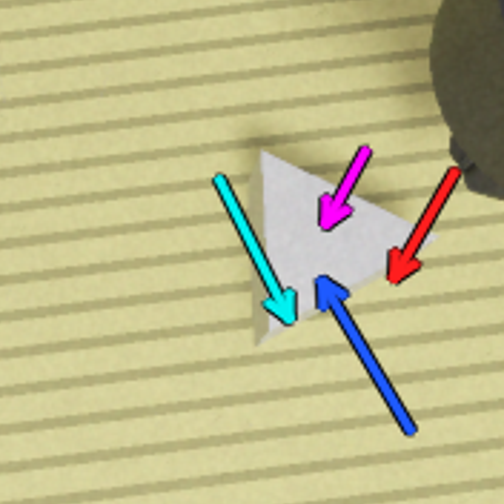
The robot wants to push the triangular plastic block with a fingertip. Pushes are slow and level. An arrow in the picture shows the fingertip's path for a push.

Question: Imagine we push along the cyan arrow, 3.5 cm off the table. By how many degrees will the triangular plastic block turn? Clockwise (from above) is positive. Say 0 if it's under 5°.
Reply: -20
